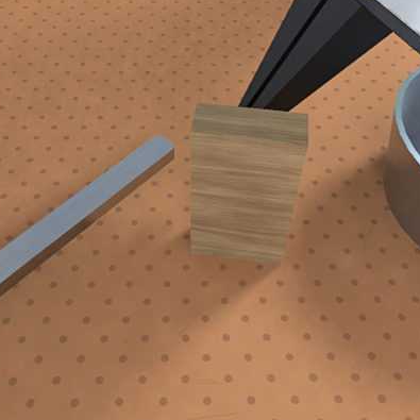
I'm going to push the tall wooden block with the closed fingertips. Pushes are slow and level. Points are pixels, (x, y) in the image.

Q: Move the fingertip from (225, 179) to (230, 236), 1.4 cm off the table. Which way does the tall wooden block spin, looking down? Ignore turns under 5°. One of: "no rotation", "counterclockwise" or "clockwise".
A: counterclockwise
